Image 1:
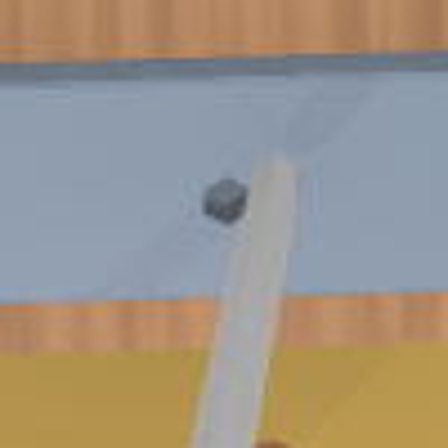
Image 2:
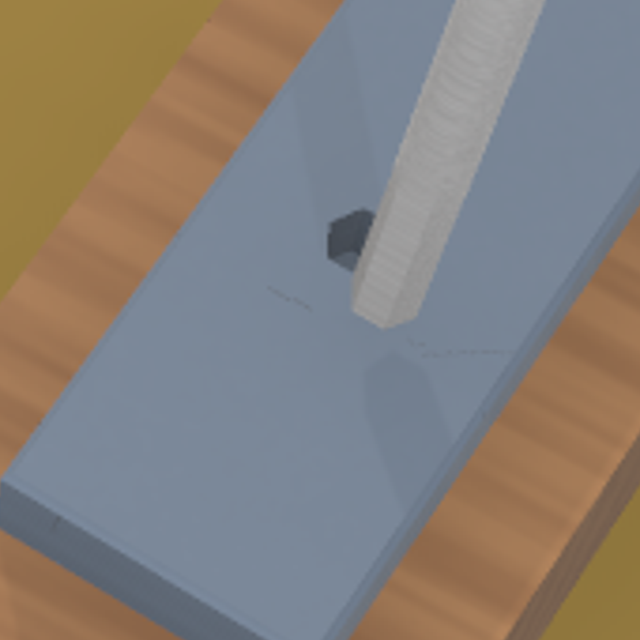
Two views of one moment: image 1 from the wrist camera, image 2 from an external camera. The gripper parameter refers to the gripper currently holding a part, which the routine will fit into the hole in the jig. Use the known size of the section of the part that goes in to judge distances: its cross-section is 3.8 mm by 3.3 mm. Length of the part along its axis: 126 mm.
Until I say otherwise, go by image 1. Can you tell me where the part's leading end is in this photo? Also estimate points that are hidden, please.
(277, 175)

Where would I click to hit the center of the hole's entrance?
(227, 201)

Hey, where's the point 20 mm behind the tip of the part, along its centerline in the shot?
(258, 268)

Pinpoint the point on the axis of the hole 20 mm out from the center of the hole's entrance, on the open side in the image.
(253, 295)

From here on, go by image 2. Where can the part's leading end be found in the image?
(382, 302)

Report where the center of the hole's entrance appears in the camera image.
(363, 243)

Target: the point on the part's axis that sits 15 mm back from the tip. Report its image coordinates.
(456, 112)

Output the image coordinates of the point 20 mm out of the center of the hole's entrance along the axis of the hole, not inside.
(423, 35)

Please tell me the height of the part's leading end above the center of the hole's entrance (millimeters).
2

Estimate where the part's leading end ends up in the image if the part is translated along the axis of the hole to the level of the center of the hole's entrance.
(375, 323)

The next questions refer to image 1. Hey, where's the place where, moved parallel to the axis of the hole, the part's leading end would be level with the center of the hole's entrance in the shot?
(273, 165)

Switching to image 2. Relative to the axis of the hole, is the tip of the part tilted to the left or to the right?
left

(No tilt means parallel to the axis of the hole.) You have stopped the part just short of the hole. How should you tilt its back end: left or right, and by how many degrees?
Left, 3°

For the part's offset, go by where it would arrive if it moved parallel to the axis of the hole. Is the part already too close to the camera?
Yes

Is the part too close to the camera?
Yes.

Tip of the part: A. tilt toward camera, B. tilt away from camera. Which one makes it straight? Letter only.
B

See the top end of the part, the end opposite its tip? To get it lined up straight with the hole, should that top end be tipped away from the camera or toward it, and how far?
Toward the camera, 10 degrees.
